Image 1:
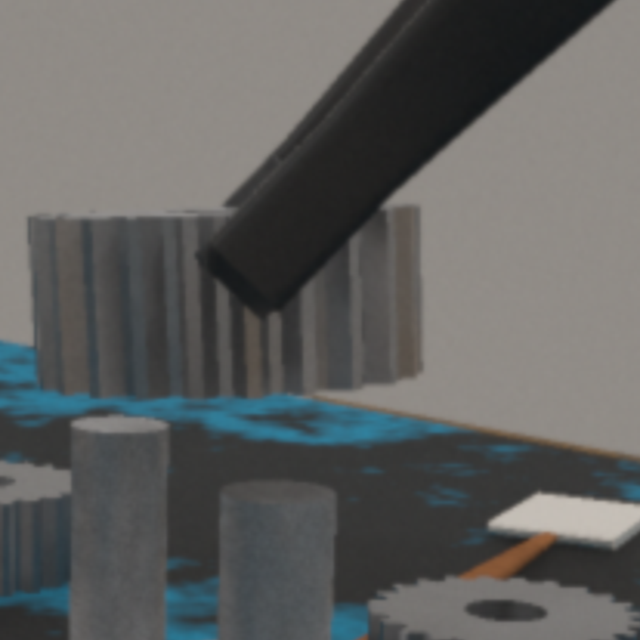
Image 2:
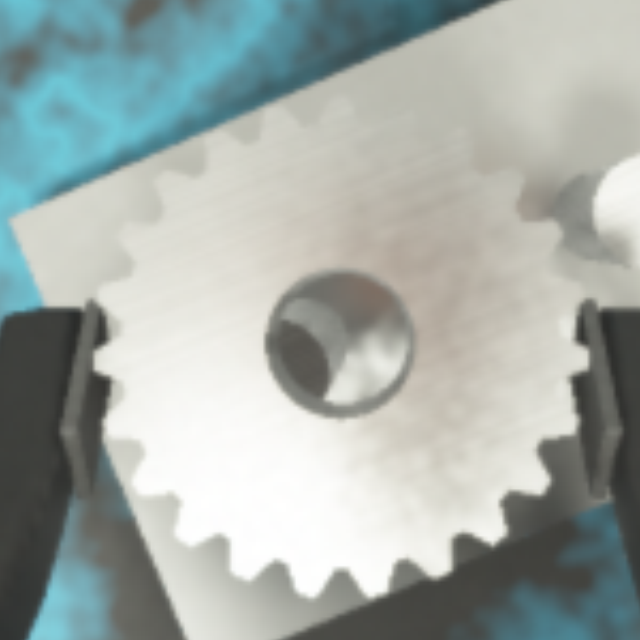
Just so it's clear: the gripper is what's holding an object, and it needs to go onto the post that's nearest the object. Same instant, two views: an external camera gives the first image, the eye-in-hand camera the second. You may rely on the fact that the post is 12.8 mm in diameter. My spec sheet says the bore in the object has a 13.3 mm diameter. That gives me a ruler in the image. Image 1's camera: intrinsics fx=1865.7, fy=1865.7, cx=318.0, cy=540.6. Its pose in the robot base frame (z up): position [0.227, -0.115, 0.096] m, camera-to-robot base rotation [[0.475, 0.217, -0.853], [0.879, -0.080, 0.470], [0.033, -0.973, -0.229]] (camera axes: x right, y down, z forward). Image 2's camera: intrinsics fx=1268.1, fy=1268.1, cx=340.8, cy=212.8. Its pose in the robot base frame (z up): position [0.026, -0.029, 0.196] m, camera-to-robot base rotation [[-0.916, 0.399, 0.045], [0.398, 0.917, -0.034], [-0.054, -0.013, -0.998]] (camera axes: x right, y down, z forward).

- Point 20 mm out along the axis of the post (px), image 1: [283, 312]
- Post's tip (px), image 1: [278, 492]
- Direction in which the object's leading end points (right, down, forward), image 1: [0.03, 0.98, 0.19]
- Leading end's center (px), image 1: [230, 376]
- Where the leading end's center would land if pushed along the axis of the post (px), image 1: [228, 476]
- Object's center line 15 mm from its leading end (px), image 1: [225, 243]
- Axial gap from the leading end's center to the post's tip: 11.5 mm
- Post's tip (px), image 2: [273, 375]
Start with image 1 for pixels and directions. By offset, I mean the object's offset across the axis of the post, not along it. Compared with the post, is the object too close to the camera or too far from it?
Too far
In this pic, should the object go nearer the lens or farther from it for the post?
Nearer
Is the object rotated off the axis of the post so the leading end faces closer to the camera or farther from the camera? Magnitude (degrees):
Closer, 2 degrees
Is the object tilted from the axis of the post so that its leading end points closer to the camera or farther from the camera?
Closer
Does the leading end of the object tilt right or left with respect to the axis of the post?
Right
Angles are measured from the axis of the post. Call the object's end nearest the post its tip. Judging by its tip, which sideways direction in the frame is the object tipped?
Right
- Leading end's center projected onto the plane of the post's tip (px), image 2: [348, 329]
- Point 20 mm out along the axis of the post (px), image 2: [250, 399]
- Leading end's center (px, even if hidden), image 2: [343, 337]
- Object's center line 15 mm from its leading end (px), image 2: [340, 341]
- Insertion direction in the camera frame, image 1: [-0.03, 0.97, 0.23]
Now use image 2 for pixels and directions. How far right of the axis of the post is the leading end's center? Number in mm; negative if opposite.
+8.5
